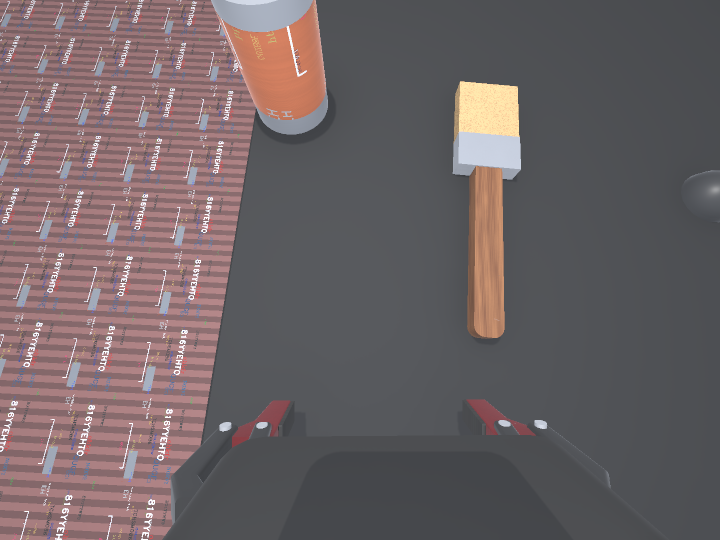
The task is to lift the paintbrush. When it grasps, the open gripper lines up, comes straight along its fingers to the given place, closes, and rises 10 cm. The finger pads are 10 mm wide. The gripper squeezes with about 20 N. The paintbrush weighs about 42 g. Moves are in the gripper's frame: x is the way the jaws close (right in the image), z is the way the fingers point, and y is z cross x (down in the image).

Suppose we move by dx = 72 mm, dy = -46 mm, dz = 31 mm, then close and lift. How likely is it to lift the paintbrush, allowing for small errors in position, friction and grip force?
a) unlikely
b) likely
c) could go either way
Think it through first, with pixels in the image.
Open fingertips: (422, 311) and (561, 310)
Their height above the table: 8 mm
Way in: clear.
The fingers overlap it by 6 mm from their tips.
Width at the pads: 18 mm
Once gripped, the pads press on it about 5° from head-on.
Weight: about 42 g
Center of mass: (485, 176)
The pads can hold that.
Answer: b

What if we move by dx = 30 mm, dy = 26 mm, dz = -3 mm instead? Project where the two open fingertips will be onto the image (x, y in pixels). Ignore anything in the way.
(353, 464) and (523, 462)
